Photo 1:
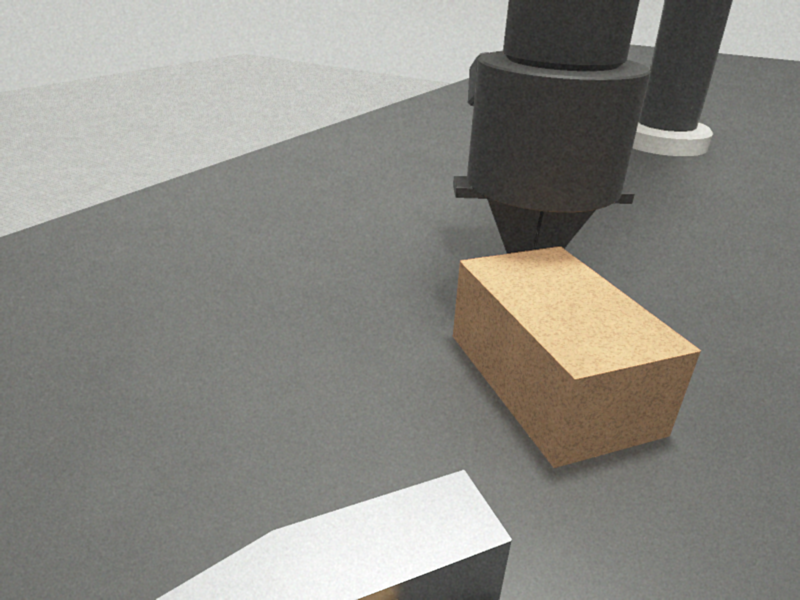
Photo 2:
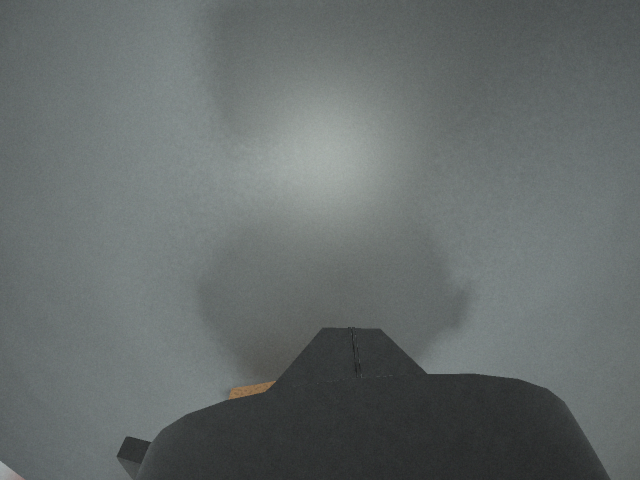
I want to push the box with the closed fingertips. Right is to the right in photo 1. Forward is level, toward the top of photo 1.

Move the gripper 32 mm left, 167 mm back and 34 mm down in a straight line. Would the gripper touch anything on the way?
Yes
